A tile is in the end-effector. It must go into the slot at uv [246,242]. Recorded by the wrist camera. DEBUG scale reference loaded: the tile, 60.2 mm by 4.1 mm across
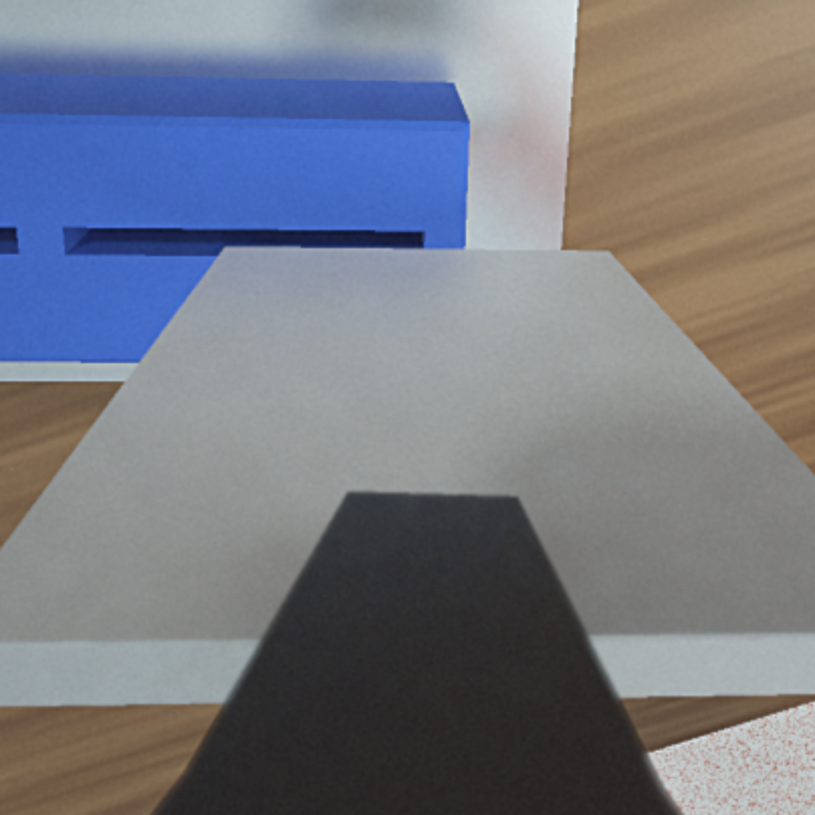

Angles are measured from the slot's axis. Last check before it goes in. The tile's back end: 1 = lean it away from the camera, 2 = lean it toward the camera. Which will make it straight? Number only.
1
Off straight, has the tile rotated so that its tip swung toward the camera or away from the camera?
Away from the camera
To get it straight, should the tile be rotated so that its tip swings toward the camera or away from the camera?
Toward the camera
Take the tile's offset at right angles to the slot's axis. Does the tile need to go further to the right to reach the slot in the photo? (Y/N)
N
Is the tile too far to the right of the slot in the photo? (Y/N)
Y
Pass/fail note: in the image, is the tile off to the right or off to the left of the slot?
Off to the right
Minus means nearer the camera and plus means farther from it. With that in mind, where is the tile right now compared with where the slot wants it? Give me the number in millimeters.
-7.2 mm
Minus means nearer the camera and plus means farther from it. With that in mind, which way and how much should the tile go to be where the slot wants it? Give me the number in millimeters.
+7.2 mm
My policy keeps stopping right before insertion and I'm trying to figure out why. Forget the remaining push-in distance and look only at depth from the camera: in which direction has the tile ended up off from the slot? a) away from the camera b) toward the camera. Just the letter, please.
b
